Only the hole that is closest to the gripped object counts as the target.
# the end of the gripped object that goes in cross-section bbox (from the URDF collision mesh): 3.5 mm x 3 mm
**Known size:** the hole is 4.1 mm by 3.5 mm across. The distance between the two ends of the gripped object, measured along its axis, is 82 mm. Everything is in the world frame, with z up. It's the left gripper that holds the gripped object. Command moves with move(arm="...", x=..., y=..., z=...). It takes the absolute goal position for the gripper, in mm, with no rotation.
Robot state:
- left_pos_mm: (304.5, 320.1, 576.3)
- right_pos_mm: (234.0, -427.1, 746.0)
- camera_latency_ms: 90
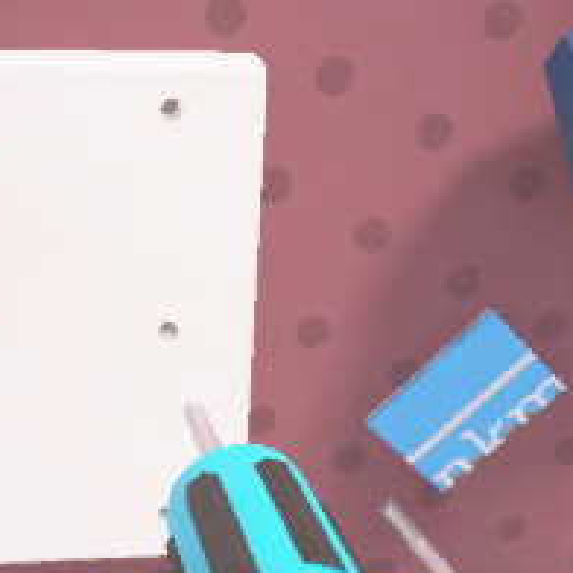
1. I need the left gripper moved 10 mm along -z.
move(arm="left", x=304.5, y=320.1, z=566.3)
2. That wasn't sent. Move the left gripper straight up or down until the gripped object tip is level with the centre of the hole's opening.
move(arm="left", x=304.5, y=320.1, z=538.8)
